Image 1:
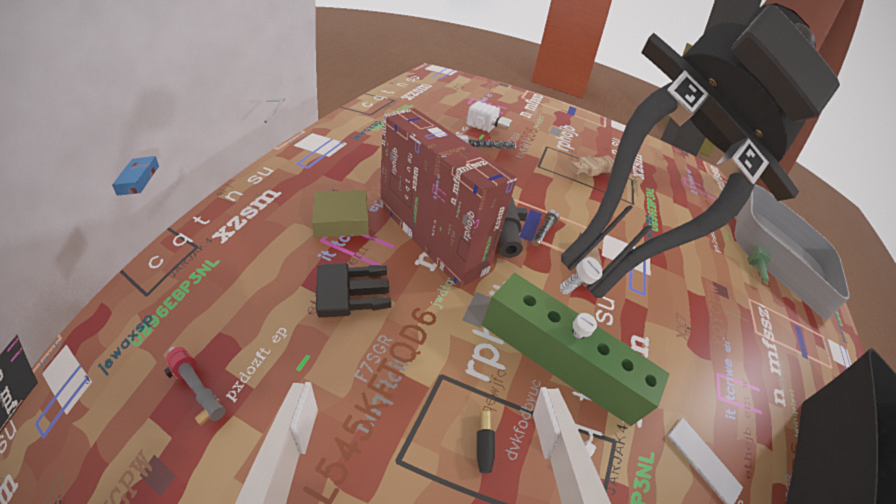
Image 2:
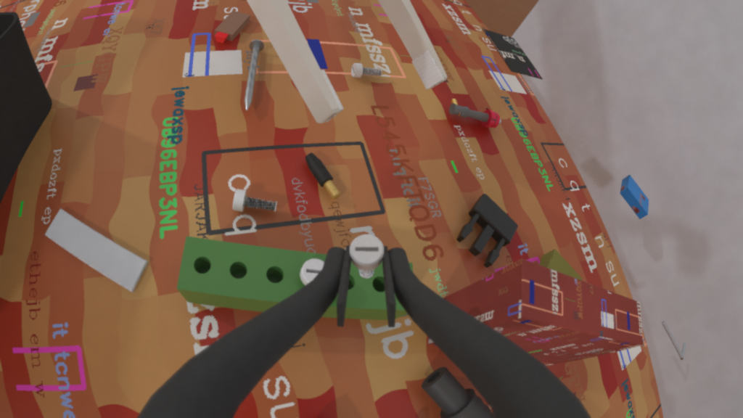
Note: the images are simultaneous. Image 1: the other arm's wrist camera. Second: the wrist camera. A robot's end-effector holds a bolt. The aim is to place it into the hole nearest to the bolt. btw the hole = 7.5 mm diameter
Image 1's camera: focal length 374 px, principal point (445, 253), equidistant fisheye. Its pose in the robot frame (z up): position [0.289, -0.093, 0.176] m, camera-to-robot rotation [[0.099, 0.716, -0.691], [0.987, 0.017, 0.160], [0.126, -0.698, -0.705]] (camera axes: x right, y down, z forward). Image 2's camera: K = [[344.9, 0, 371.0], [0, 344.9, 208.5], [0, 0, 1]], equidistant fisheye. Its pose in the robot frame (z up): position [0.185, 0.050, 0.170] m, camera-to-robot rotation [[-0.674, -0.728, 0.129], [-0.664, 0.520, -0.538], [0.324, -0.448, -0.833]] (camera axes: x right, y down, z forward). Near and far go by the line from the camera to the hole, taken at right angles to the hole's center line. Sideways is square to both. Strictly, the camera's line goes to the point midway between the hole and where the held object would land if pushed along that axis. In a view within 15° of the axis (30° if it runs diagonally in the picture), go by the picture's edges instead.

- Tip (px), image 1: (564, 289)
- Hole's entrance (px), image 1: (554, 316)
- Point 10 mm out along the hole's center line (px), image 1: (560, 305)
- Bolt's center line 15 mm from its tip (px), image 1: (583, 275)
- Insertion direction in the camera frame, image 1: [-0.13, 0.70, 0.71]
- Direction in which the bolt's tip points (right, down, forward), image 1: [-0.35, 0.49, 0.80]
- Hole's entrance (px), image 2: (346, 281)
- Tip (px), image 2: (366, 271)
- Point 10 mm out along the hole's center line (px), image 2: (353, 275)
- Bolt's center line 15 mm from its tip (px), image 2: (366, 257)
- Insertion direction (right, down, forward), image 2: [-0.32, 0.45, 0.83]
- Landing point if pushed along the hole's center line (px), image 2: (352, 284)
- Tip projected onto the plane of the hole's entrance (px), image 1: (550, 312)
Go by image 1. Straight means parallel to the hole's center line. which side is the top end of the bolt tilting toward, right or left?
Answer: right
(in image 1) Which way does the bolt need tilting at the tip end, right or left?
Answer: Right
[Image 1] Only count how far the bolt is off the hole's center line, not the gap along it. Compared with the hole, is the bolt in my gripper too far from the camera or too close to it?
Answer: It's too far from the camera.
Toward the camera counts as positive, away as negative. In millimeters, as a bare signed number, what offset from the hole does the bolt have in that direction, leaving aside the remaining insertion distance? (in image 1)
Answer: -1.2
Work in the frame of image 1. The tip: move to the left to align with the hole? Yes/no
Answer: No
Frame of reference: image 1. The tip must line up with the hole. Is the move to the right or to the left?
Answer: Right
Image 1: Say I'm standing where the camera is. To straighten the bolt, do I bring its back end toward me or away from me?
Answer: Away
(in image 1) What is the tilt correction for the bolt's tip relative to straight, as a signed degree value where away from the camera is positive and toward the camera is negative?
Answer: -3°
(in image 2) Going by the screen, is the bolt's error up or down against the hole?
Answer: The error is down on the screen.
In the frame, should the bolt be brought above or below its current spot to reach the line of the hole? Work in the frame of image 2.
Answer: Above
